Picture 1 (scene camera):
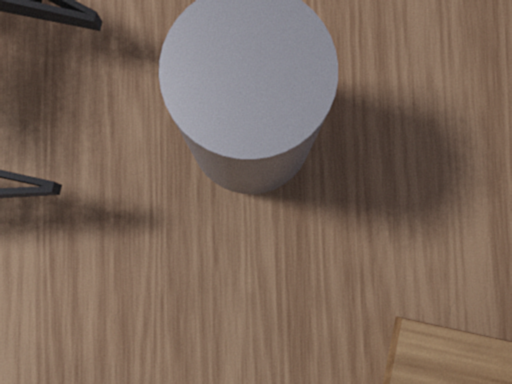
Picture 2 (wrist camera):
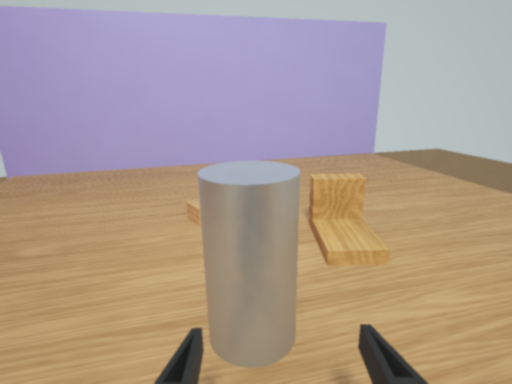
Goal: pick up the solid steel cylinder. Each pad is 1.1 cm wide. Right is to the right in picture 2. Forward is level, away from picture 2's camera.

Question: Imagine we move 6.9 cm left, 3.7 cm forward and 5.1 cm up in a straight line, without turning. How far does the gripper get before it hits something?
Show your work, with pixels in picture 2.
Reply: Path of the gripper's tip: (281, 337) to (128, 192)
Height above the table: 5.4 cm to 10.5 cm
Nothing is in the way.
Answer: All the way
